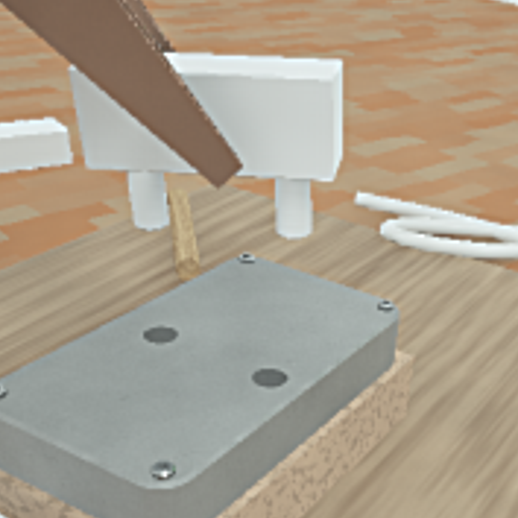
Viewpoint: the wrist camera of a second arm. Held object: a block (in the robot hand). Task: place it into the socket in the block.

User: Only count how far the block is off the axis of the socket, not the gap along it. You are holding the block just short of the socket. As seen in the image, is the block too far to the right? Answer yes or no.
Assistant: Yes
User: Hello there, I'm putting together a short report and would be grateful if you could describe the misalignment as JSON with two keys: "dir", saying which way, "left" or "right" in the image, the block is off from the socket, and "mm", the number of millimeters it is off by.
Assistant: {"dir": "right", "mm": 3}
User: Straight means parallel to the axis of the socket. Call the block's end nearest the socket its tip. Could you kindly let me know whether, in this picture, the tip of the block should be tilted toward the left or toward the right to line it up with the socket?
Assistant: The tip should be tilted toward the left.
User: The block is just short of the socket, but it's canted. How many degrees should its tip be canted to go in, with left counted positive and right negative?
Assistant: +4°
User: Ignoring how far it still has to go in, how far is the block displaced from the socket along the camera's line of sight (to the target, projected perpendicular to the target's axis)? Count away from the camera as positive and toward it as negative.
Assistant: +8 mm
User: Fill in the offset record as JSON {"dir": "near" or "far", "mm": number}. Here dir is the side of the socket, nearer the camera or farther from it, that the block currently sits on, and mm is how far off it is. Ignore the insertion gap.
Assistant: {"dir": "far", "mm": 8}
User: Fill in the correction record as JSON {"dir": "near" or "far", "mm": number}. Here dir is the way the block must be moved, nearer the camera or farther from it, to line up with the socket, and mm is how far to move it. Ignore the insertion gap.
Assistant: {"dir": "near", "mm": 8}
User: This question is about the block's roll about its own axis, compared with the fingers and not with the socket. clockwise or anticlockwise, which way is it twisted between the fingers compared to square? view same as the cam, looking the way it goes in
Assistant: clockwise
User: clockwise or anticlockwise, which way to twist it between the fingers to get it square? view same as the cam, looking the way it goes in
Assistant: anticlockwise
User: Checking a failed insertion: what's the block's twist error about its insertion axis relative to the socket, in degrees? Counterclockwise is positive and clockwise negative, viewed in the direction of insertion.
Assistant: 25°
